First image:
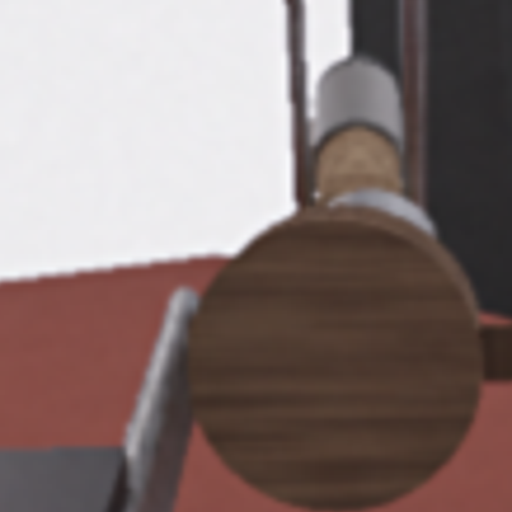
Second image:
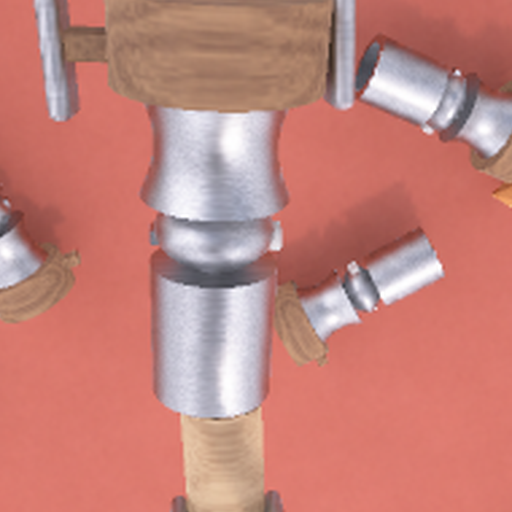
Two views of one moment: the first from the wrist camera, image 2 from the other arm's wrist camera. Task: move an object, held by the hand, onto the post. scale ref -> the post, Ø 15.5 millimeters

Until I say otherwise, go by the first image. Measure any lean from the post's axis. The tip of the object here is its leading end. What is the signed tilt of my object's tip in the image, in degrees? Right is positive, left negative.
4°

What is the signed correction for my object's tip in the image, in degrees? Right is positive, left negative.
-4°

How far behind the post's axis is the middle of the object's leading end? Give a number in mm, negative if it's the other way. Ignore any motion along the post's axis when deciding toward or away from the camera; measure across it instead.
-4.5

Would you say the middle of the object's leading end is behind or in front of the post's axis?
In front

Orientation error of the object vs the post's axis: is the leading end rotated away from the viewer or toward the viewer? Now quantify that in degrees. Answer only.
Away, 11 degrees

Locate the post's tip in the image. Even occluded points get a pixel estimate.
[360, 276]

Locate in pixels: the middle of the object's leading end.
[370, 260]

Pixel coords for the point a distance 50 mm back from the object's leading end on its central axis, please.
[344, 335]

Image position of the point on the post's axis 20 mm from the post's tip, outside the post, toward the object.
[362, 327]

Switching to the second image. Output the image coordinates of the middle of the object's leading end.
[211, 387]

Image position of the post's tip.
[220, 403]

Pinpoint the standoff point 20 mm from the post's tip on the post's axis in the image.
[214, 301]

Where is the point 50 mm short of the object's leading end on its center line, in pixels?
[216, 101]

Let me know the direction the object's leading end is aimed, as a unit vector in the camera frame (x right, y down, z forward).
[-0.05, 0.83, 0.56]

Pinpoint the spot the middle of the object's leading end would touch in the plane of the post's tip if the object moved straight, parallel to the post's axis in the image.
[212, 413]

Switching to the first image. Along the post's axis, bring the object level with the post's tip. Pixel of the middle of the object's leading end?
[370, 248]

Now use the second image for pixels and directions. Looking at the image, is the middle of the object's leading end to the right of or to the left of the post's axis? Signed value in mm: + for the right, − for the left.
-1.6

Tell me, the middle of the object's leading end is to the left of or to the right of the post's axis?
Left
